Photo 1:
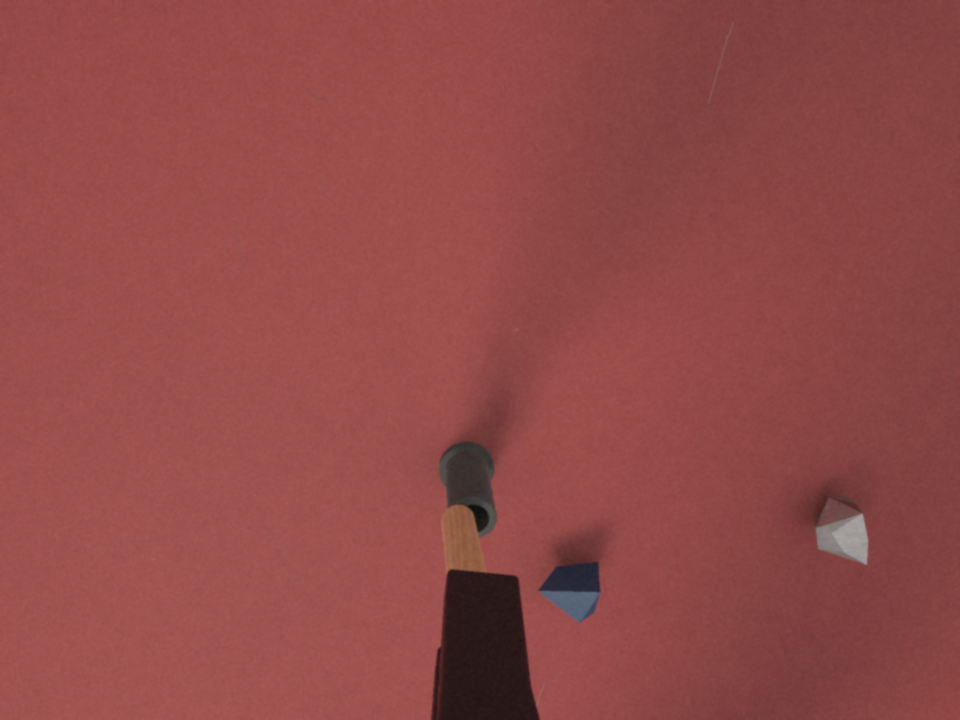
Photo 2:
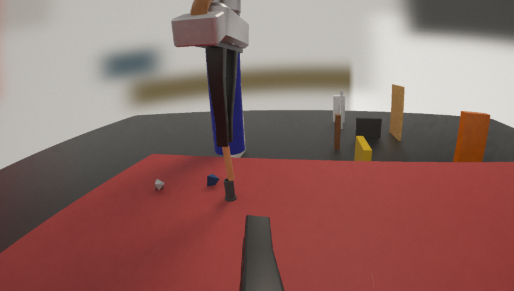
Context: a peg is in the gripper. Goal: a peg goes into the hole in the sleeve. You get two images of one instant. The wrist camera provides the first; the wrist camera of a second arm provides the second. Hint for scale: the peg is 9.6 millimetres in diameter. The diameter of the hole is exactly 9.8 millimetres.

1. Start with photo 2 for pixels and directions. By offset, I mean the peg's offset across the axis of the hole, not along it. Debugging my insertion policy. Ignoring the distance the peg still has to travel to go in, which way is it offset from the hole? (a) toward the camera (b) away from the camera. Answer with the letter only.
a

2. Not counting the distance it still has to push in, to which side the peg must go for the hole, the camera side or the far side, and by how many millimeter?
To the far side, 2 mm.

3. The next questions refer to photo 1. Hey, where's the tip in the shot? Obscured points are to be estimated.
[457, 519]

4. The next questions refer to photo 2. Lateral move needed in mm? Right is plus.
-4 mm

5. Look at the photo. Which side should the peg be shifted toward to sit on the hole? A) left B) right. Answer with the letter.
A

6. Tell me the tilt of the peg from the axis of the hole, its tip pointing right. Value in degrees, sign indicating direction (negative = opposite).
3

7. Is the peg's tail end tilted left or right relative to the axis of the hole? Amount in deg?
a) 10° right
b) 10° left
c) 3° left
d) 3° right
c

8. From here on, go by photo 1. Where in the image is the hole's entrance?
[472, 519]

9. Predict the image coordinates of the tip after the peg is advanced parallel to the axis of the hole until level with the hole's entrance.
[457, 517]

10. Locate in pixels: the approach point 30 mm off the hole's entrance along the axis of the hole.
[480, 585]

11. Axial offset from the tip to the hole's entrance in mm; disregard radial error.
1 mm

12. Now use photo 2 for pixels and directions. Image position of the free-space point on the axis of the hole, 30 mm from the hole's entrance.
[226, 160]

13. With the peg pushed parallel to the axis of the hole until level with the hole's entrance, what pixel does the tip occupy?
[231, 179]

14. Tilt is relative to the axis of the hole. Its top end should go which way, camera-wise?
Away from the camera.

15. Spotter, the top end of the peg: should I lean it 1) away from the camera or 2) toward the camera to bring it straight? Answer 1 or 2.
1

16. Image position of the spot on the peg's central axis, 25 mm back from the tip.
[228, 164]

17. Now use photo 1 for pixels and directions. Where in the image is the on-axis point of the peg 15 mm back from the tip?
[461, 541]

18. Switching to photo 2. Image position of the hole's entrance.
[228, 179]

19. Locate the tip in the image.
[231, 179]
